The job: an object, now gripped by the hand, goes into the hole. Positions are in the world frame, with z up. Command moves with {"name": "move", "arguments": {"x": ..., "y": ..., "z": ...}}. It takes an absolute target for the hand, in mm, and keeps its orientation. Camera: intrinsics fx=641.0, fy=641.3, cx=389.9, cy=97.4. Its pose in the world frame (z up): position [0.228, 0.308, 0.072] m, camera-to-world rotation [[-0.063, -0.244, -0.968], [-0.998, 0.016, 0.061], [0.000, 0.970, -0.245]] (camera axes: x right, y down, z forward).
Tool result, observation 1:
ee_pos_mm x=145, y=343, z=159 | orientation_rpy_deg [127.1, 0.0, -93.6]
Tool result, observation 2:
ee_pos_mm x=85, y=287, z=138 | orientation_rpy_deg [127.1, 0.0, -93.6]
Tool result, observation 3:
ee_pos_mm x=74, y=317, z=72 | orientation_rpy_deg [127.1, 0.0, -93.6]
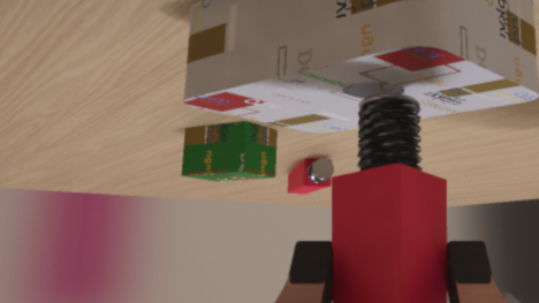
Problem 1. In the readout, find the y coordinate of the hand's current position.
317 mm
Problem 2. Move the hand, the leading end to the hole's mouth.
{"name": "move", "arguments": {"x": 65, "y": 322, "z": 66}}
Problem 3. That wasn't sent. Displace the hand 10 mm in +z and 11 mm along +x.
{"name": "move", "arguments": {"x": 85, "y": 317, "z": 82}}
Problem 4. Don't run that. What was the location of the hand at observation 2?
x=85, y=287, z=138
